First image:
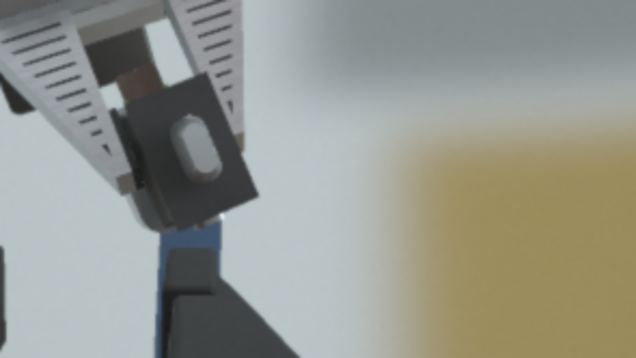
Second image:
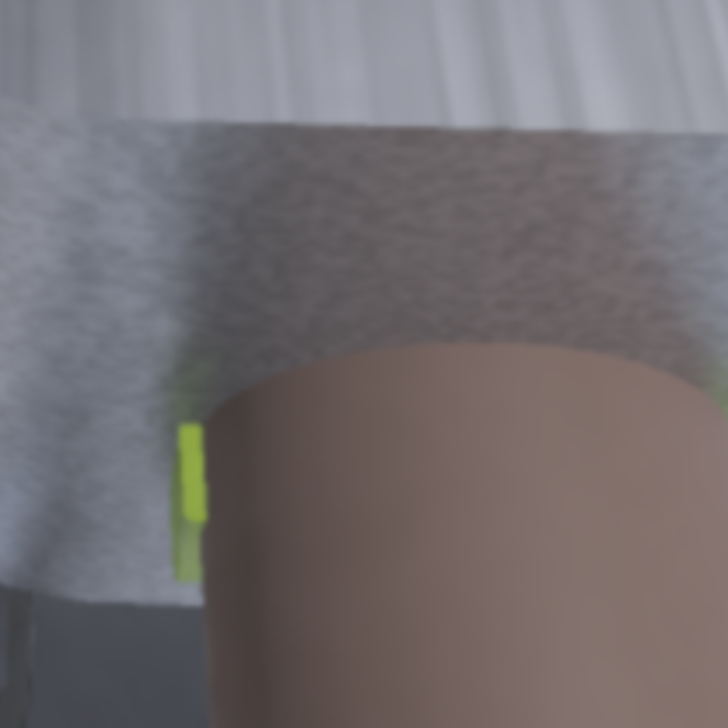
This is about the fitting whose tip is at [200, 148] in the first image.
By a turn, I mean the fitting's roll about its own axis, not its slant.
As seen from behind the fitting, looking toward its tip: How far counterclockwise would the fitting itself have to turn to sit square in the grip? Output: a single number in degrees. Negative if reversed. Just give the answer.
3

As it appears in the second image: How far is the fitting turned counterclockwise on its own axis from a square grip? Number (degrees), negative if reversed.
-3

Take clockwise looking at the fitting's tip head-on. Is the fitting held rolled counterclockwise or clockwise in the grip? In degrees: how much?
Counterclockwise, 3°
